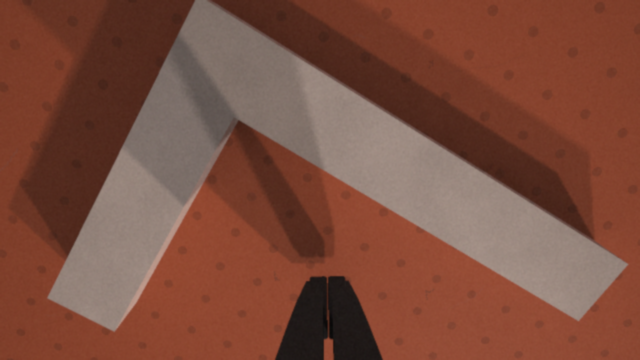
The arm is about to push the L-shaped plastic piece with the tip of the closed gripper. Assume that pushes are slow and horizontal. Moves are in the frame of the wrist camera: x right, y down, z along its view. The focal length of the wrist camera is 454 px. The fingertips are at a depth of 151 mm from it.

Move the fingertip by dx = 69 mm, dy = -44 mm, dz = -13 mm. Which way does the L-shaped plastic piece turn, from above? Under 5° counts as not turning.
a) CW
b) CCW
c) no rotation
b

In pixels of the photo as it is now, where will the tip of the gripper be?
[556, 151]

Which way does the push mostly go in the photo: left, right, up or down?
right

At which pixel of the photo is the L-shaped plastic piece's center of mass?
[309, 179]
